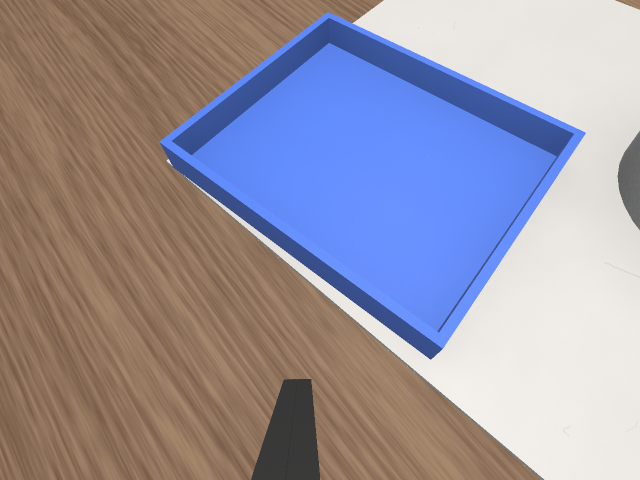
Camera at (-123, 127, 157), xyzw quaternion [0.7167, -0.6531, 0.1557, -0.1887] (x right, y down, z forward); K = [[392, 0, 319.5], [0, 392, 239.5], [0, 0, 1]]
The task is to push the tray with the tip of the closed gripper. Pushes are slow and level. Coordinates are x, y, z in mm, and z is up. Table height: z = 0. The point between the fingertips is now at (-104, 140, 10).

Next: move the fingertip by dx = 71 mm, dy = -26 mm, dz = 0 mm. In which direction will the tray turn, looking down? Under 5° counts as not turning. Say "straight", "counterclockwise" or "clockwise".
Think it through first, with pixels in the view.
The push goes from (298, 386) to (378, 220).
In the view, it goes mostly up.
The center of mass is at (368, 157). Projected to the push's height, it's at (369, 150).
The push's line passes right of the center of mass.
Pushing up, right of the center of mass, turns it counterclockwise.
Answer: counterclockwise
